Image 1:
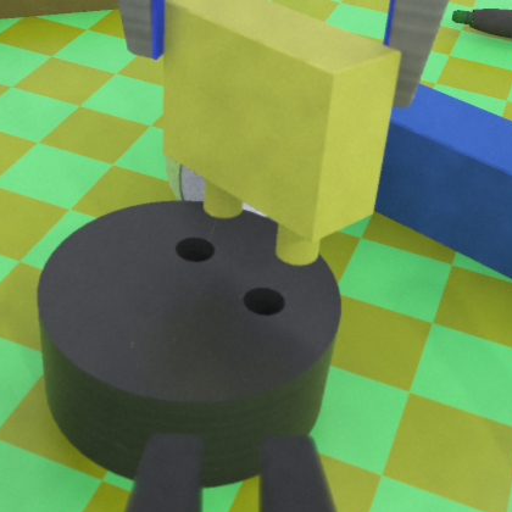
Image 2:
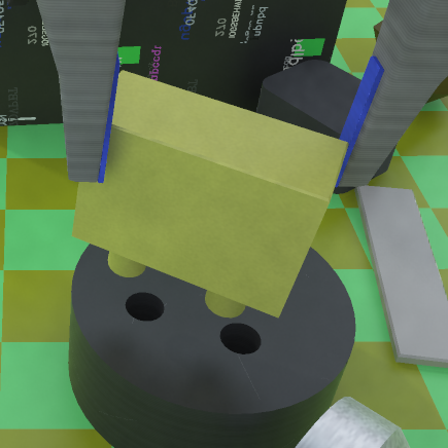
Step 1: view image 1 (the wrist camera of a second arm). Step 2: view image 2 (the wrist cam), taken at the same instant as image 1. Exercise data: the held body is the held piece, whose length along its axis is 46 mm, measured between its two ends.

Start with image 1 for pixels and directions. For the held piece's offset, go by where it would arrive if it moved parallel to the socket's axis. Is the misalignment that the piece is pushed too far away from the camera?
No

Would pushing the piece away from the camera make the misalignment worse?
No

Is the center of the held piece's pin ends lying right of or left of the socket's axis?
right

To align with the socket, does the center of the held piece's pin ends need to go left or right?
left

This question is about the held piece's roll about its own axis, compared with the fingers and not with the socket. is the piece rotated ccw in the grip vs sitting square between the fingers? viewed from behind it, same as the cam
no

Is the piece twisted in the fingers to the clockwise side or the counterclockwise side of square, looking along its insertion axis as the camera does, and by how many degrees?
the clockwise side, 27.6 degrees

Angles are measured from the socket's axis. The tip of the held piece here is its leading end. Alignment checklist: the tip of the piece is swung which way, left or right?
right

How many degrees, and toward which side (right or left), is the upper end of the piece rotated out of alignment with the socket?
1.6° to the left

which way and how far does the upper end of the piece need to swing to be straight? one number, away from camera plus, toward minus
-5.2°

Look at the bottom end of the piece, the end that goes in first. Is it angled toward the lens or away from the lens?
toward

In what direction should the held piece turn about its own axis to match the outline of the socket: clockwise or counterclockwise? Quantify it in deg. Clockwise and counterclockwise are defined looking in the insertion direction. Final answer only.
1.4° counterclockwise
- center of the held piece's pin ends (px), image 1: (258,231)
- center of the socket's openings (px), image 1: (228,274)
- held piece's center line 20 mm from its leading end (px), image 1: (265,149)
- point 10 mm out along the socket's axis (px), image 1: (232,240)
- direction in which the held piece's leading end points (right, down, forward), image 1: [-0.05, 0.81, 0.58]
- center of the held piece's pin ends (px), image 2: (174,283)
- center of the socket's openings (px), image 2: (191,322)
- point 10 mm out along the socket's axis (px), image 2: (196,293)
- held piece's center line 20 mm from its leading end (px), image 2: (191,224)
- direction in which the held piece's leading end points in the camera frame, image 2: [-0.03, 0.72, 0.70]
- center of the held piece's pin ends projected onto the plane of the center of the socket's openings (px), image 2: (168,323)
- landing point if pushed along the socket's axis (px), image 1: (252,280)

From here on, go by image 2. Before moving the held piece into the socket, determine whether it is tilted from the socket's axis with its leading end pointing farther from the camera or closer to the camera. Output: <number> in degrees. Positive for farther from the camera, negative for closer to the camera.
3.5

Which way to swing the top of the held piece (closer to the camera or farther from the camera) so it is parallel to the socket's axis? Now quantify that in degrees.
3.5° farther

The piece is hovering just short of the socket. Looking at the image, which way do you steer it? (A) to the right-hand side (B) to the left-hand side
A
